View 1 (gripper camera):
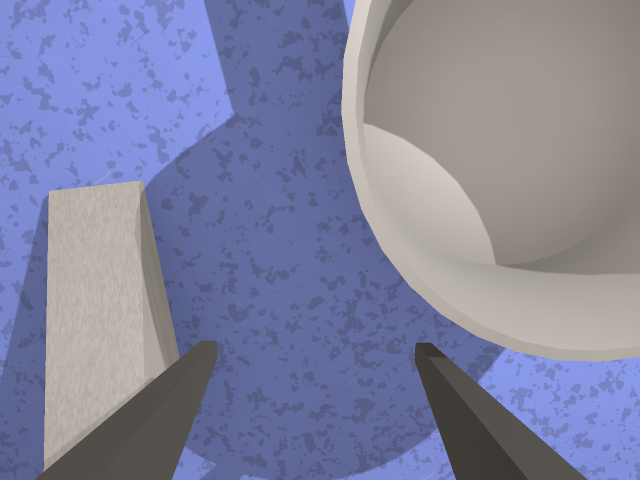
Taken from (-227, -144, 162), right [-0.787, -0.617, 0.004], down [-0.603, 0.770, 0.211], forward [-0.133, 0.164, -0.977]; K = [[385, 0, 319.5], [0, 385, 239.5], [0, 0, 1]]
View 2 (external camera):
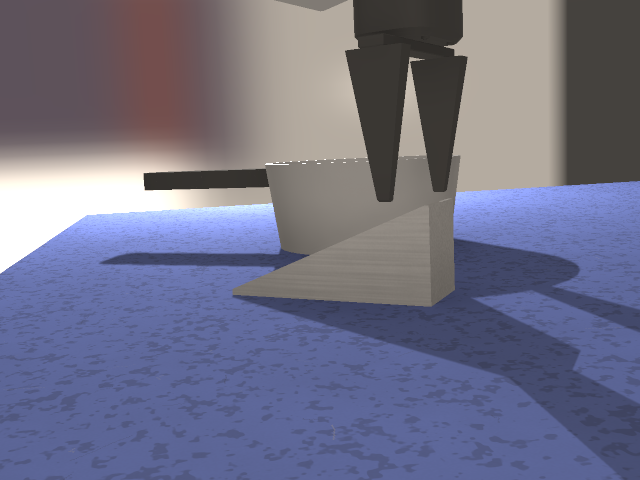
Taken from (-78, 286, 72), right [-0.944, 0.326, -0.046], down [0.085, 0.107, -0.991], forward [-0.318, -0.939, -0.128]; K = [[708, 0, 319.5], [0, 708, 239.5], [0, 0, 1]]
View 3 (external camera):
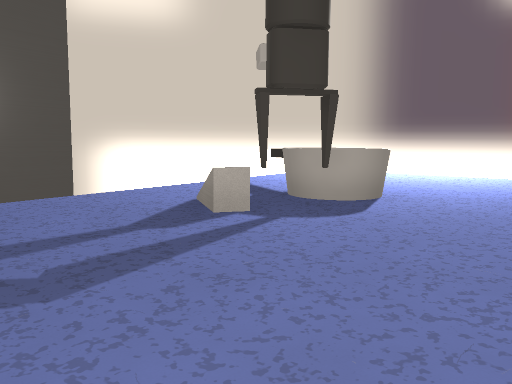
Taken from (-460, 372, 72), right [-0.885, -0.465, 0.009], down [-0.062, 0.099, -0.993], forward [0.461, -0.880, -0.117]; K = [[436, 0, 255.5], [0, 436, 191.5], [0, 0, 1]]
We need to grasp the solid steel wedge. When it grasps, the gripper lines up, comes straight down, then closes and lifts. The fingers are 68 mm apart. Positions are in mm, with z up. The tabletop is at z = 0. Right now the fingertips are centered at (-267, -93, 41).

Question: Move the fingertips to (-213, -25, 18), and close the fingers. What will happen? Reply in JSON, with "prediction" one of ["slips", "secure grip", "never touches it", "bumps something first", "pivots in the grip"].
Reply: {"prediction": "secure grip"}

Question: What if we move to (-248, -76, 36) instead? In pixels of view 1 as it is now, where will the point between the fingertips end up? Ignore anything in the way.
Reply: (248, 347)

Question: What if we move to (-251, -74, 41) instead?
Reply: (248, 364)

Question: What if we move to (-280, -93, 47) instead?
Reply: (347, 381)

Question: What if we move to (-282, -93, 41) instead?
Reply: (351, 375)

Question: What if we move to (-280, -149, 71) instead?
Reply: (496, 275)
